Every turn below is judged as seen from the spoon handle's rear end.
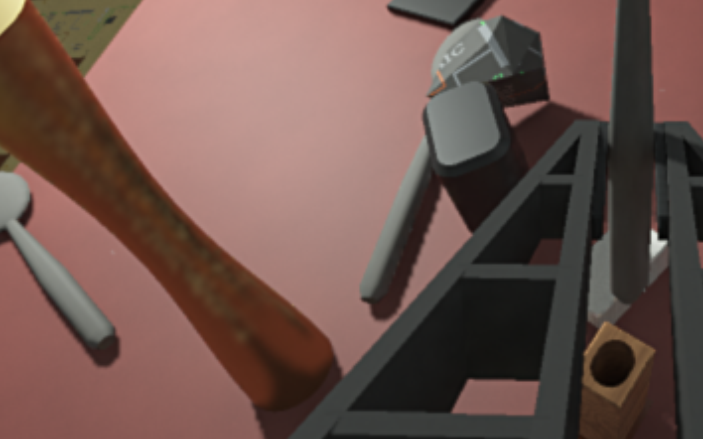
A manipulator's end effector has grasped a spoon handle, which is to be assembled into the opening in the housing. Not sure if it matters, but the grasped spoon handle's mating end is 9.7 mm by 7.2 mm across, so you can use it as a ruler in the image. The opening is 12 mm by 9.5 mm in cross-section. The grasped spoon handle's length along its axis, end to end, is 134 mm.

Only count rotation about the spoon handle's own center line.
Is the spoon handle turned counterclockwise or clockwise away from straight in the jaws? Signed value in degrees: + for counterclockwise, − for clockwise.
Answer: -31

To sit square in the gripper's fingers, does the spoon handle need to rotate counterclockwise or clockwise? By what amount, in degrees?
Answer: Counterclockwise, 31°

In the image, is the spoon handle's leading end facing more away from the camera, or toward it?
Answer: Away
